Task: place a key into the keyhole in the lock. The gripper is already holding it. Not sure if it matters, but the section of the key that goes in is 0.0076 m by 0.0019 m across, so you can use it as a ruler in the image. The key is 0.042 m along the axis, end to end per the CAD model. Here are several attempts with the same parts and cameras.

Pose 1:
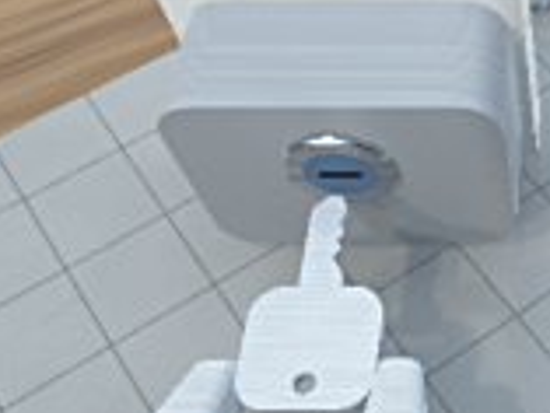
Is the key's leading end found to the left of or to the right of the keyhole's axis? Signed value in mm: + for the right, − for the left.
0.0
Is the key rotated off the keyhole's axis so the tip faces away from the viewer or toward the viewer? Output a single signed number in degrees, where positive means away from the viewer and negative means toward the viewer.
0
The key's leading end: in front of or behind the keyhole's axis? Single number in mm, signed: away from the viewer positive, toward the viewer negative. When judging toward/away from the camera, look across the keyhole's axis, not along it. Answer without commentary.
0.0

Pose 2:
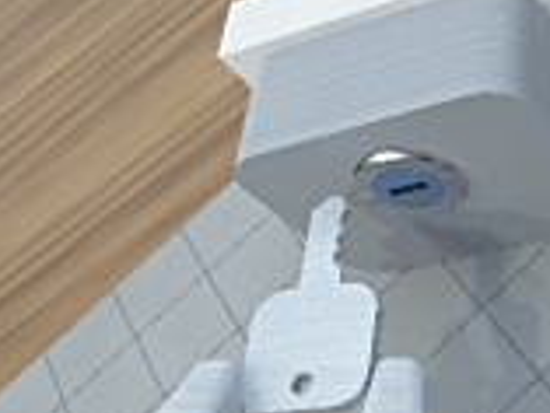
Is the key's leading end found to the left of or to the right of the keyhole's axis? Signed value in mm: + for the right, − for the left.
-12.6
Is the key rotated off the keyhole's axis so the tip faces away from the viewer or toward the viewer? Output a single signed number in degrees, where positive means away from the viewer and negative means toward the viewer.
0

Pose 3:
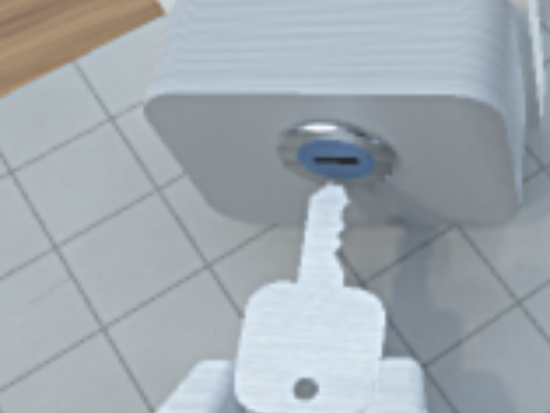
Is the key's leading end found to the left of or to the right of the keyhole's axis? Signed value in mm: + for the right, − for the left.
0.6
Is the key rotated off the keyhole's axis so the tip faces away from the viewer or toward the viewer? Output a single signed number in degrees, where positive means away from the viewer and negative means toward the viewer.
-5
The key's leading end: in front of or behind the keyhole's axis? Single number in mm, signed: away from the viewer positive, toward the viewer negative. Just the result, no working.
1.9

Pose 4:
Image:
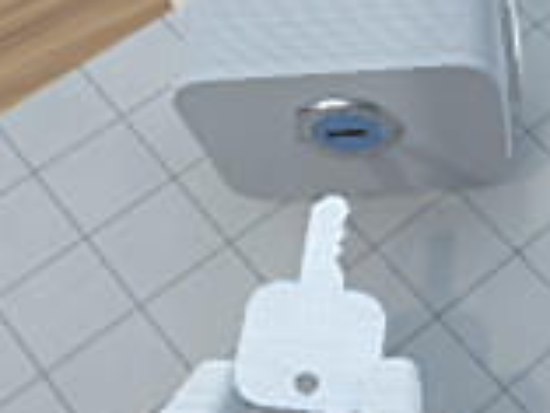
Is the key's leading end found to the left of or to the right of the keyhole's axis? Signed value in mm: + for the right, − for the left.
-1.5
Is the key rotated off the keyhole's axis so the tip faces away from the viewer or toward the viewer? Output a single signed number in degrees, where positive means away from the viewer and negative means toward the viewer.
3
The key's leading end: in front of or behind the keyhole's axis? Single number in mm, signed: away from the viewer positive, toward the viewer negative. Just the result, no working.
-7.5
